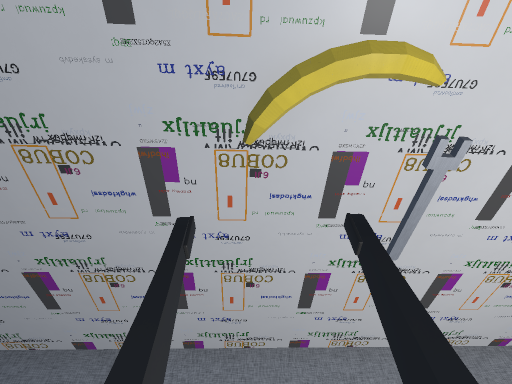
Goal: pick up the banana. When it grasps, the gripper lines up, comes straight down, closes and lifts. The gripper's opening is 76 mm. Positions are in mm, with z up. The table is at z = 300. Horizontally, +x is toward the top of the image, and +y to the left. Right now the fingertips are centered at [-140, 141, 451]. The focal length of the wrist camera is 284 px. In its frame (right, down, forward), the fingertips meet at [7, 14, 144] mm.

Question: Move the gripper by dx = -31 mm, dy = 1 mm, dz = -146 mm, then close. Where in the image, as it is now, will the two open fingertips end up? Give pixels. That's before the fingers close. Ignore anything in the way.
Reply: [220, 143] and [297, 142]

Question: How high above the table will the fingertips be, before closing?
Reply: 5 mm

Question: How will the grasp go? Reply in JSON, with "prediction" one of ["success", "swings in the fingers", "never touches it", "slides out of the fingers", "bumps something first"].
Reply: {"prediction": "slides out of the fingers"}

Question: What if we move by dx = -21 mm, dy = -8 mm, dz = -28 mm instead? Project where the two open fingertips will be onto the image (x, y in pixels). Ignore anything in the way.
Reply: [219, 216] and [339, 214]

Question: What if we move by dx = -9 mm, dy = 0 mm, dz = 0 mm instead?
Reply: [197, 234] and [341, 231]

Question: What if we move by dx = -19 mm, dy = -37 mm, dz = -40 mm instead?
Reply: [264, 201] and [378, 199]

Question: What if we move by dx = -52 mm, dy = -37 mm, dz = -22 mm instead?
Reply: [265, 255] and [376, 253]

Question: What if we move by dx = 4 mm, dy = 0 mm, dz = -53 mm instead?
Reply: [206, 161] and [323, 160]

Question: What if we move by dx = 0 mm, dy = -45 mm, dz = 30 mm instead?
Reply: [291, 268] and [468, 264]

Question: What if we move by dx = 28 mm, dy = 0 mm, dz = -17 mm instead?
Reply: [192, 156] and [346, 153]

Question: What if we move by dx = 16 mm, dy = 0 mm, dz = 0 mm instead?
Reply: [190, 196] and [351, 193]
